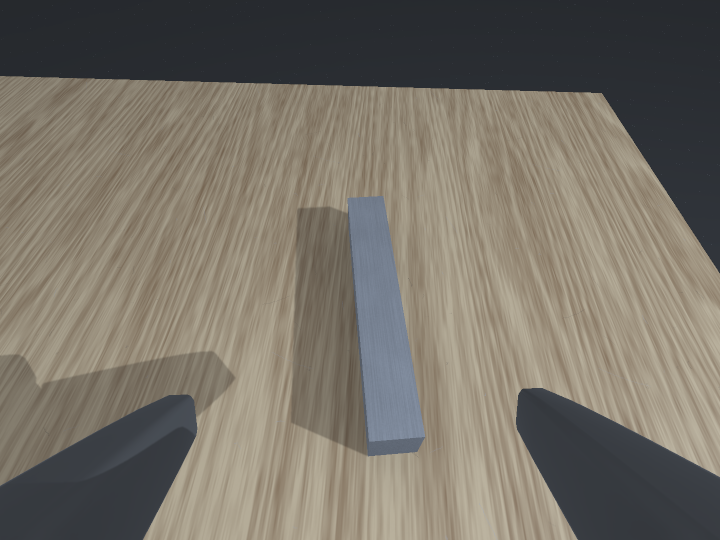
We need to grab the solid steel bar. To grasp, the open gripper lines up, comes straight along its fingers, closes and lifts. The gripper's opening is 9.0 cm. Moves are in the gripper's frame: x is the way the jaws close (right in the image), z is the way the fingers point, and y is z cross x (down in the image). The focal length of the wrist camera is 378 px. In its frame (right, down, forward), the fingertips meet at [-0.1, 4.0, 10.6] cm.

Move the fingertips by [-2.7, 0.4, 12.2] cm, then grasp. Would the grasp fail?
Yes

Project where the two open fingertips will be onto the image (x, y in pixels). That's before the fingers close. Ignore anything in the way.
[233, 299] and [385, 297]

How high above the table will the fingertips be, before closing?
0.8 cm

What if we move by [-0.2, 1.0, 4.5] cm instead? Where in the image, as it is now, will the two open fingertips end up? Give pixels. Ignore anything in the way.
[237, 370] and [462, 366]

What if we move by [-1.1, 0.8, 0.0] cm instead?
[159, 440] and [476, 434]

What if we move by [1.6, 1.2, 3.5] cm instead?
[279, 388] and [516, 383]
